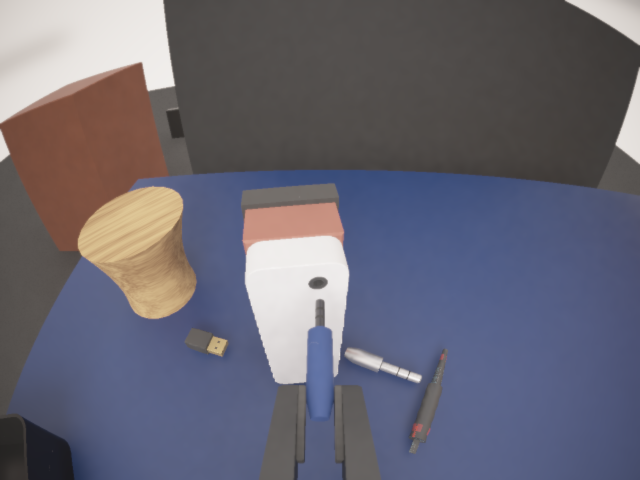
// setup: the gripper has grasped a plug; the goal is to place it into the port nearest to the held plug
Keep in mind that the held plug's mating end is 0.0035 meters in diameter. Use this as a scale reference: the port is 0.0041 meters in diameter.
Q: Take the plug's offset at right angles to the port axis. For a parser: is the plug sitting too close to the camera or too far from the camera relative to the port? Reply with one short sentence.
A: It is too close to the camera.

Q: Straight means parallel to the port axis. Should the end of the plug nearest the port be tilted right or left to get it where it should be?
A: left

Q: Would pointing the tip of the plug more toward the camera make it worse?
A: No

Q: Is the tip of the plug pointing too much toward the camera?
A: No
